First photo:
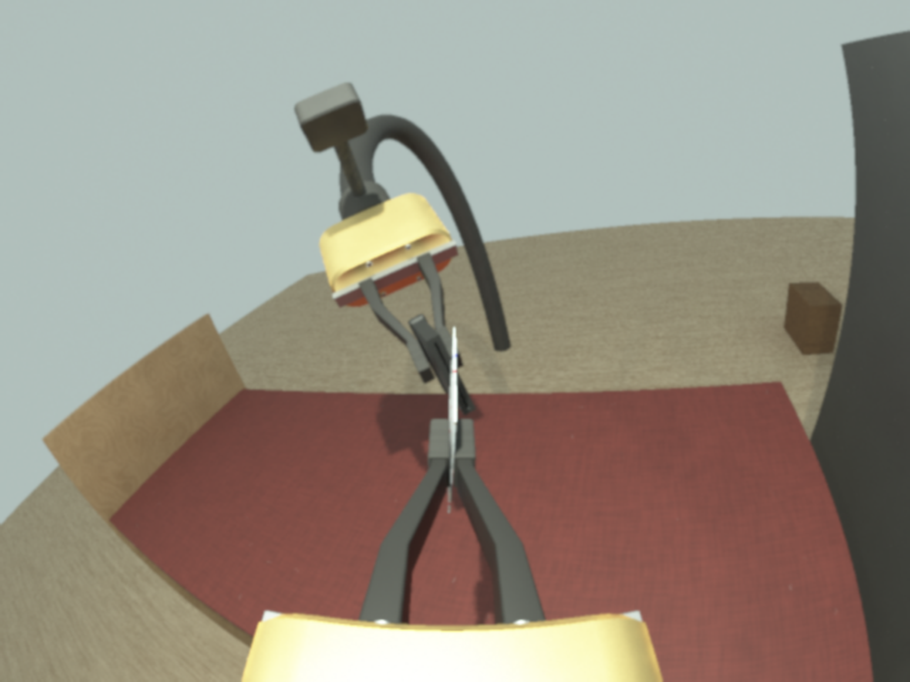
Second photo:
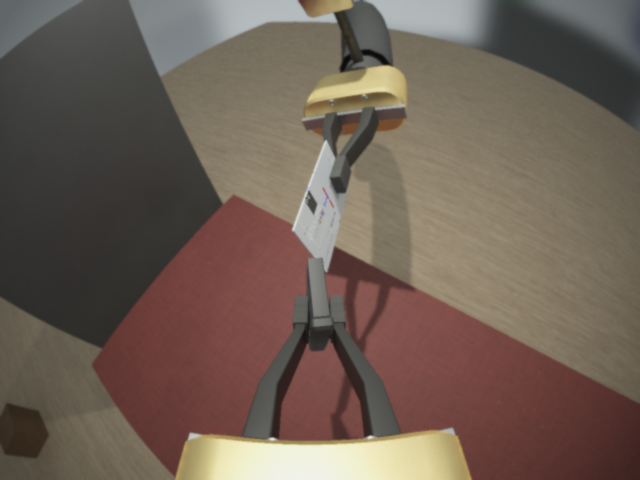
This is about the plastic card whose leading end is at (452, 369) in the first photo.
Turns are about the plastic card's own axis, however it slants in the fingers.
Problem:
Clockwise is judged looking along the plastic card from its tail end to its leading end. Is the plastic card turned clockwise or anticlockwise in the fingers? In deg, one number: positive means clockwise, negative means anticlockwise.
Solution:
2.7
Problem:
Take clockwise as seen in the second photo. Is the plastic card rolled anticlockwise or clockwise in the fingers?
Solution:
Anticlockwise
